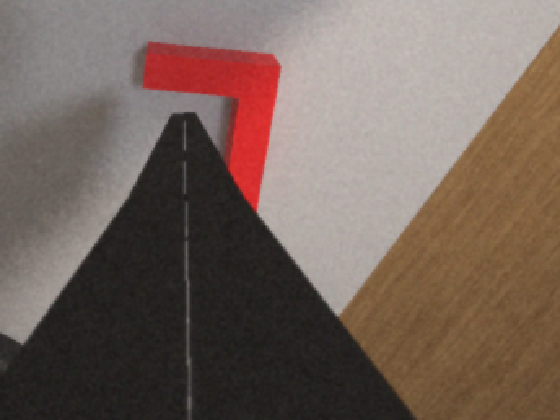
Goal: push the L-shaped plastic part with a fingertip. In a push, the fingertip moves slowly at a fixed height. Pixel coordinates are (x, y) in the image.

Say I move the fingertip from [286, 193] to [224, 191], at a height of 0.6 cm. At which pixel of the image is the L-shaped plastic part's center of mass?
[228, 109]

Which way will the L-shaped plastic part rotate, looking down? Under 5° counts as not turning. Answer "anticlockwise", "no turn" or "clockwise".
clockwise
